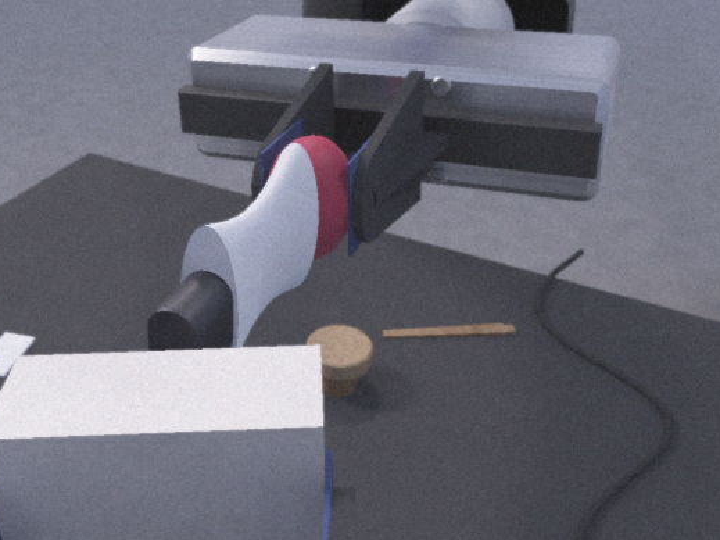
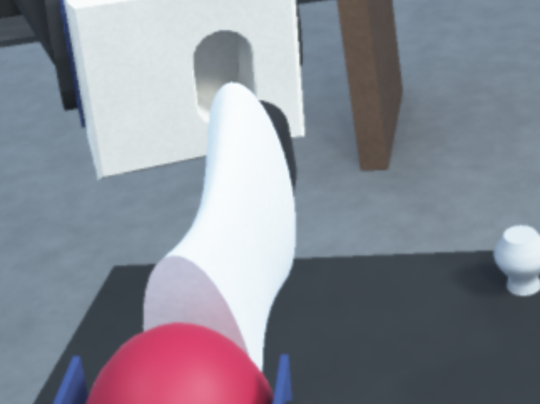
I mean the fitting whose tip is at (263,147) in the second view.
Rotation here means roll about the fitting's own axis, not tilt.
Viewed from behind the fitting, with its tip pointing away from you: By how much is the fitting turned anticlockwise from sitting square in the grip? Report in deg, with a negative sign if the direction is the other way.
5

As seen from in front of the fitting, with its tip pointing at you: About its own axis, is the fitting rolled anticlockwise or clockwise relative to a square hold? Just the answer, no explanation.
Clockwise

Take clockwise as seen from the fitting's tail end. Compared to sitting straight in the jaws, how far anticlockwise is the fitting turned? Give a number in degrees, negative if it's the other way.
5
